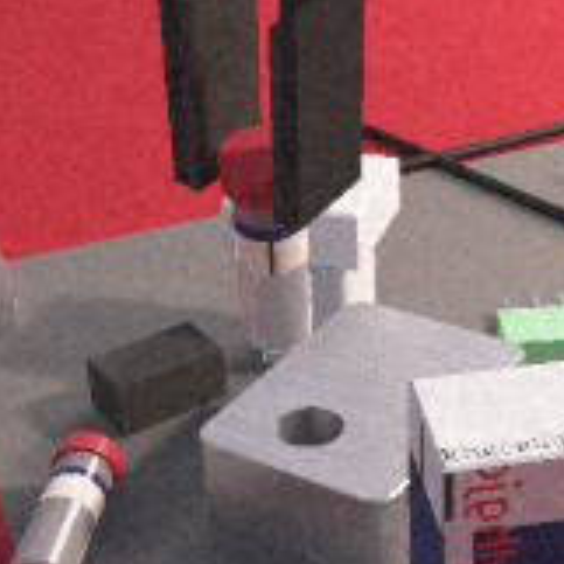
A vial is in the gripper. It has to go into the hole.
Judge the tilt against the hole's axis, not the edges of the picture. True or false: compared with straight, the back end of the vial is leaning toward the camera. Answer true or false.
true
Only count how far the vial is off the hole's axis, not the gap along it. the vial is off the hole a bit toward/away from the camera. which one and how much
toward, 7 mm
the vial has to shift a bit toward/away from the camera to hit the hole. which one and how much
away, 7 mm
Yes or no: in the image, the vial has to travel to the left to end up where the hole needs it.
No
